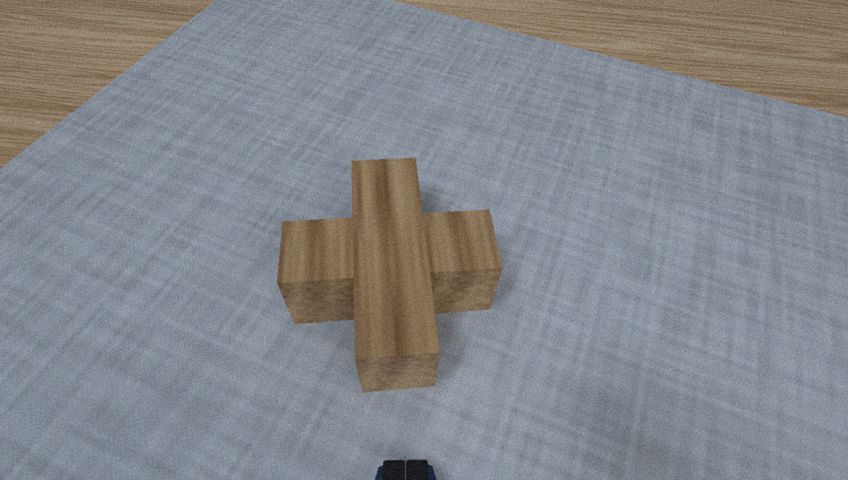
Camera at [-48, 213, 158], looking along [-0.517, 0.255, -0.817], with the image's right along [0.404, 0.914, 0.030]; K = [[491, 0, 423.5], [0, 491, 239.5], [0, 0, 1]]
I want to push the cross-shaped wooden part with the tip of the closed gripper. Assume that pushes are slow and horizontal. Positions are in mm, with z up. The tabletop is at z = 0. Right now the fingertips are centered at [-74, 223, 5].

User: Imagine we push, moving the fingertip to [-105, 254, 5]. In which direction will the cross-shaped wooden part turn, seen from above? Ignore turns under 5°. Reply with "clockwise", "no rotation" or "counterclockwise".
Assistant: counterclockwise

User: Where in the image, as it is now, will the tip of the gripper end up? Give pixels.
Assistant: [453, 337]

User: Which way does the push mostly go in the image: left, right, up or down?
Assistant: up

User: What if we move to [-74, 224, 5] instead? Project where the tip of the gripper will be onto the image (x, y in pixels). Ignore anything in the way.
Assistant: [407, 468]

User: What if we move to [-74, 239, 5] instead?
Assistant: [454, 446]

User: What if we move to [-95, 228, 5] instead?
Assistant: [393, 393]

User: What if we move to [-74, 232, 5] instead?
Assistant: [432, 456]
